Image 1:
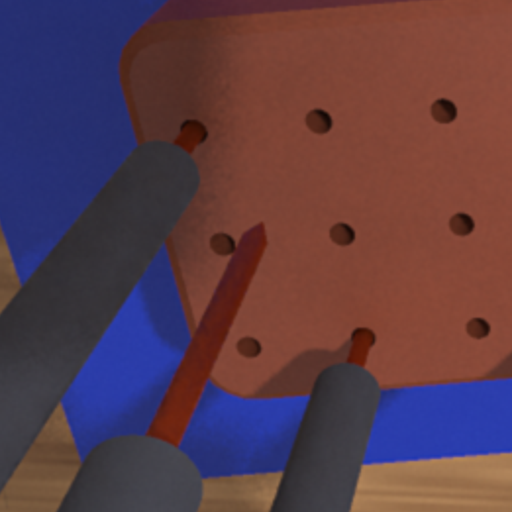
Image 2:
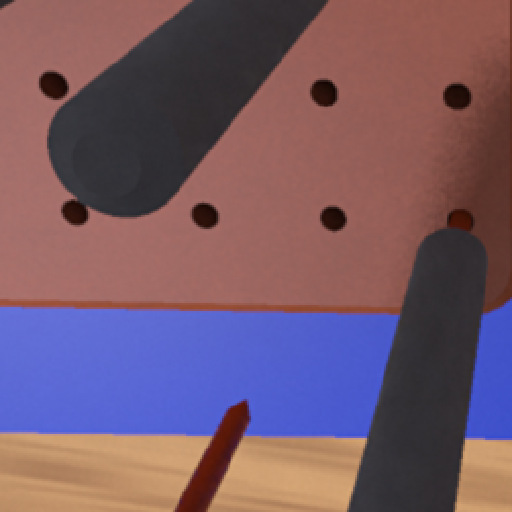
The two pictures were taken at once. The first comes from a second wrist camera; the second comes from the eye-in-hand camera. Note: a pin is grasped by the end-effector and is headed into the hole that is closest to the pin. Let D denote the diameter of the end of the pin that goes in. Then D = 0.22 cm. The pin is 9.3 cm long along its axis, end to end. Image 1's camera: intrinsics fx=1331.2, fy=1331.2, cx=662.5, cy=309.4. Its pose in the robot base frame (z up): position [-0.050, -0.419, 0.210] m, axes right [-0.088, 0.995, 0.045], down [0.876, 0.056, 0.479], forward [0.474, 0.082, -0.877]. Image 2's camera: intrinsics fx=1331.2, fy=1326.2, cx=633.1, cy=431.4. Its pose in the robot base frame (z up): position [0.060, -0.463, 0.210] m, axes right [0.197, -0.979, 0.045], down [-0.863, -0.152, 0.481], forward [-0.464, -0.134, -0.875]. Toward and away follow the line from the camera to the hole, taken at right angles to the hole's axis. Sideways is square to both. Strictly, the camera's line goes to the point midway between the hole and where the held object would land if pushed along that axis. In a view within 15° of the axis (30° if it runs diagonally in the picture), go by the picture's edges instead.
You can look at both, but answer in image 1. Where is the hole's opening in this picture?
(318, 121)
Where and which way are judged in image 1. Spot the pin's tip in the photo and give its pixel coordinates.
(262, 223)
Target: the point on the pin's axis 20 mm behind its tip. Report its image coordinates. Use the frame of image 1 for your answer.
(205, 346)
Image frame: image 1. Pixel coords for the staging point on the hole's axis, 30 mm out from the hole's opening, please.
(259, 237)
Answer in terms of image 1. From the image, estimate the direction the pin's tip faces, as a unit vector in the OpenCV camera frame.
[-0.05, -0.51, 0.86]
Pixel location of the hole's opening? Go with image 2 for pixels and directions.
(333, 218)
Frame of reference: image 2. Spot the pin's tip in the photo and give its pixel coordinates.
(246, 400)
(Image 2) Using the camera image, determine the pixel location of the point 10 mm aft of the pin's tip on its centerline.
(219, 453)
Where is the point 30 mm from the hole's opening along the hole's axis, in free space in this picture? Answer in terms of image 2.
(283, 330)
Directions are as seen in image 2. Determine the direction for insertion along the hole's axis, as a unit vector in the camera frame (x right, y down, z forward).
[-0.05, -0.48, 0.88]
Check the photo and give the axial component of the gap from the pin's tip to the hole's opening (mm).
36.2
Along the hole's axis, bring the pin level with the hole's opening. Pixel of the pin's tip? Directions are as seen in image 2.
(313, 252)
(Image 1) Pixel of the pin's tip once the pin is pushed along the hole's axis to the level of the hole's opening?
(334, 84)
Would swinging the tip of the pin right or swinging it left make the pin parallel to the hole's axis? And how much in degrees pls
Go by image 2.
1 deg left
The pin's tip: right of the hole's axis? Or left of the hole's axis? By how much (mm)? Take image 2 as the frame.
0.4 mm left
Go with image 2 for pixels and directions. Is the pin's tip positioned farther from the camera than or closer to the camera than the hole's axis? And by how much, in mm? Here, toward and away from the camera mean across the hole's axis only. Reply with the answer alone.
4.7 mm farther
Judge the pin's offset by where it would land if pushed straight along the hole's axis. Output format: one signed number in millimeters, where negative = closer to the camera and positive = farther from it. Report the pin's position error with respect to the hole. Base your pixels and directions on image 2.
4.7
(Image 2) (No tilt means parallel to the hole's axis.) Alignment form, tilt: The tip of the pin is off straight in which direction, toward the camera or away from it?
The tip is off straight by 2° away from the camera.
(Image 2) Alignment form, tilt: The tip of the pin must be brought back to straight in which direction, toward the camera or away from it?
The tip must be brought back 2° toward the camera.
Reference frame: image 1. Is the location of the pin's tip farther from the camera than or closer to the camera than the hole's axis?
closer
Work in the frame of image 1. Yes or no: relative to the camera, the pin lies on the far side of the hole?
No
